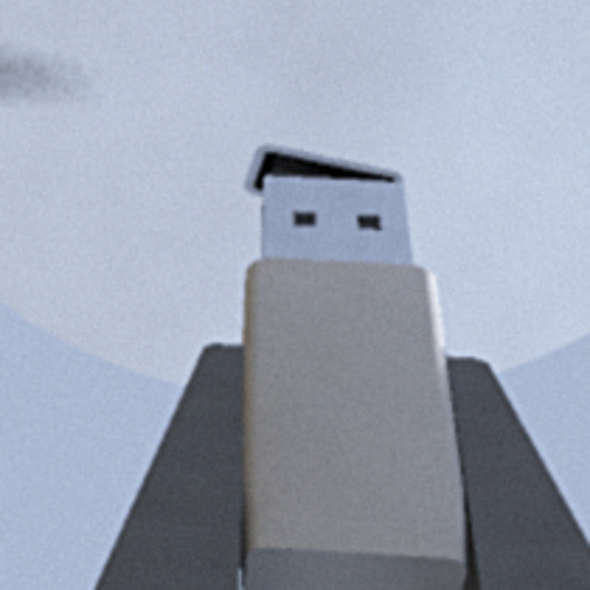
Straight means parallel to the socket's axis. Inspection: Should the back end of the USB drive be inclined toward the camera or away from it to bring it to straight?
The back end should be inclined 4° away from the camera.
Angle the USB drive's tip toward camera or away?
toward
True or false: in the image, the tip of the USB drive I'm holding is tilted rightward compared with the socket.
False
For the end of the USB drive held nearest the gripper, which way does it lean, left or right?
right
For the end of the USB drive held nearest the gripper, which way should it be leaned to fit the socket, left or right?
left
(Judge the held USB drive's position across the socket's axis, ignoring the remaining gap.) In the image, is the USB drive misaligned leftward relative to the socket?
No
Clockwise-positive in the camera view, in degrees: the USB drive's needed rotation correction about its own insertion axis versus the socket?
11°
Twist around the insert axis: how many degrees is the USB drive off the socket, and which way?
11°, counterclockwise
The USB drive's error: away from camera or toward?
Toward the camera.
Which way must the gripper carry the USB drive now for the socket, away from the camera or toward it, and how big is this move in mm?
Away from the camera, 6.1 mm.
